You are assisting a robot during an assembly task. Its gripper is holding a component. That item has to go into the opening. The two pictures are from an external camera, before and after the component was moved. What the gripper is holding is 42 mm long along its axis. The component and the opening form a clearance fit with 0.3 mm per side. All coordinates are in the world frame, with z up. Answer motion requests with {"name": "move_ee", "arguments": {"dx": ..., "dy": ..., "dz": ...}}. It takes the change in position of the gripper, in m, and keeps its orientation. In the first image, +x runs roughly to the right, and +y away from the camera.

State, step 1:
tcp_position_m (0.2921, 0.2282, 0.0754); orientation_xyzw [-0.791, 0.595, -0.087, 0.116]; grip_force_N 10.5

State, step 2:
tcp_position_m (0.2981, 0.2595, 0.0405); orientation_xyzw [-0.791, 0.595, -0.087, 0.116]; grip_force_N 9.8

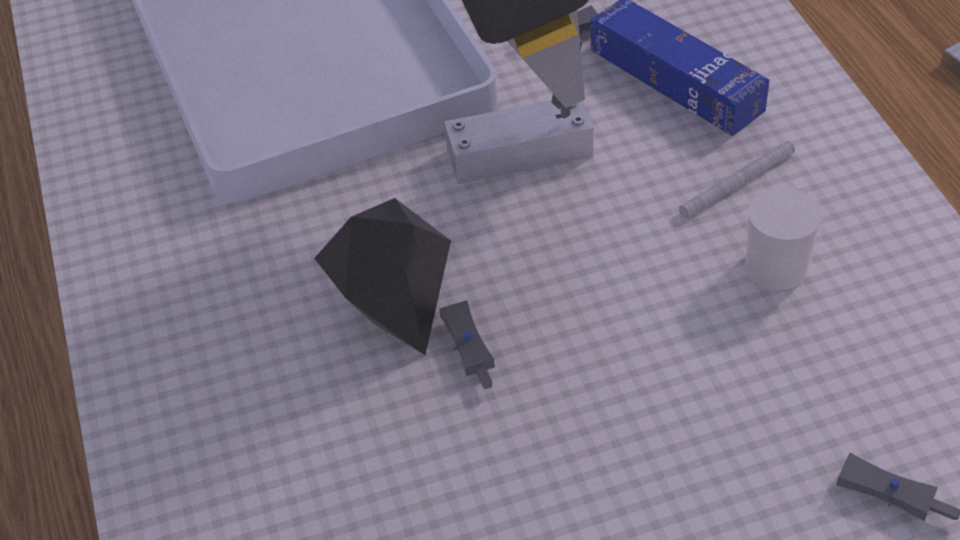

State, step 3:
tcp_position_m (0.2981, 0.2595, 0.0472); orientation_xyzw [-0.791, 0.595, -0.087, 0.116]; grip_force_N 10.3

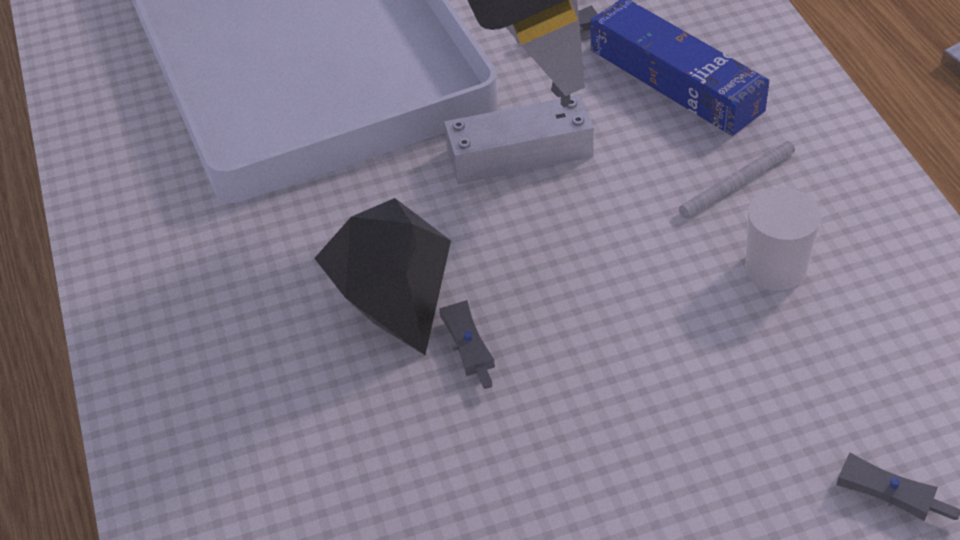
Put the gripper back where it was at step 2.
{"name": "move_ee", "arguments": {"dx": 0.0000, "dy": 0.0000, "dz": -0.0067}}
